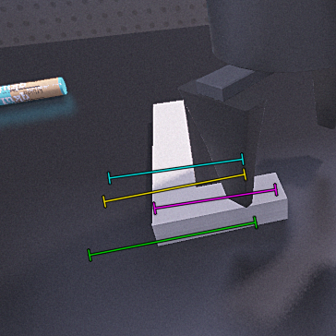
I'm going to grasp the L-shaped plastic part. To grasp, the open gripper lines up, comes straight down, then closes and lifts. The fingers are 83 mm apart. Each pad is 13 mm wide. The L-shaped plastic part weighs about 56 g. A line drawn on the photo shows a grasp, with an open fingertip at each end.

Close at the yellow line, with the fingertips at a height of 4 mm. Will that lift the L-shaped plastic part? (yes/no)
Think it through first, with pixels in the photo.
Open fingertips: [104, 201] and [244, 174]
Way in: clear.
The fingers overlap it by 10 mm from their tips.
Width at the pads: 22 mm
Once gripped, the pads press on it head-on.
Weight: about 56 g
Center of mass: [188, 167], 17 mm horizontally from the middle of where it's gripped
The pads can hold that.
Answer: yes
